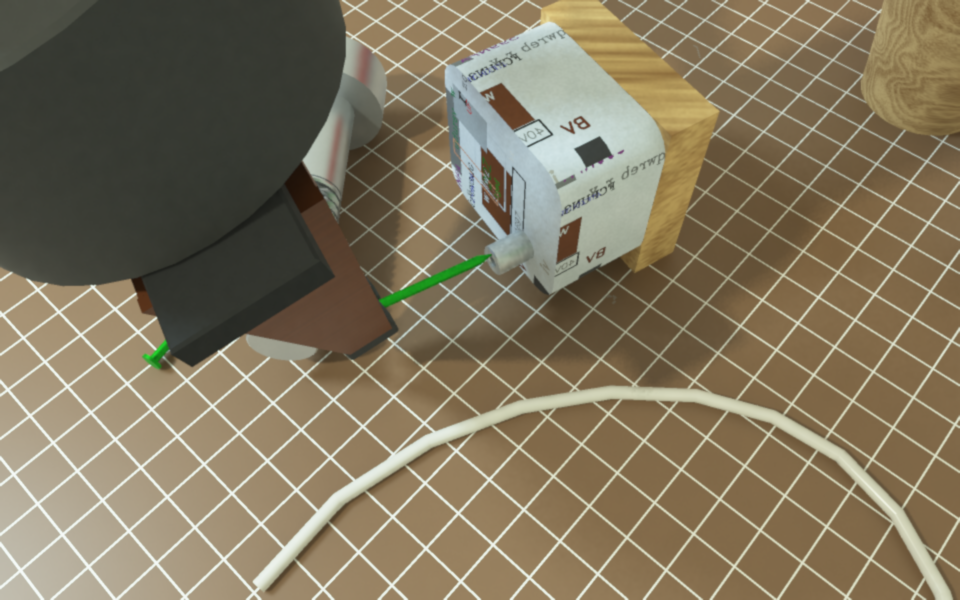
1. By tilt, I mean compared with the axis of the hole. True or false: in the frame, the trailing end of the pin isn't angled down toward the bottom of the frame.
True
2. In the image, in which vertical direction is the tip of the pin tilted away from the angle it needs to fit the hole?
Down
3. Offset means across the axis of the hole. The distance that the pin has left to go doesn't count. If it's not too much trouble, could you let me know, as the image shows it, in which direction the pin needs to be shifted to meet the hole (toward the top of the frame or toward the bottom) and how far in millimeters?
Toward the bottom of the frame, 2 mm
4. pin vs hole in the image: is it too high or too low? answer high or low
high
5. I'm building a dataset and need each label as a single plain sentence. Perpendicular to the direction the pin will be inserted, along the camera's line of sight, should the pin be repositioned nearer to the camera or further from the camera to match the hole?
It should be repositioned further from the camera.
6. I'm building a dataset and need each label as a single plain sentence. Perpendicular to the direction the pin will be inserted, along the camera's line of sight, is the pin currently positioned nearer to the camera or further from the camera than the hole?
It is positioned nearer to the camera.
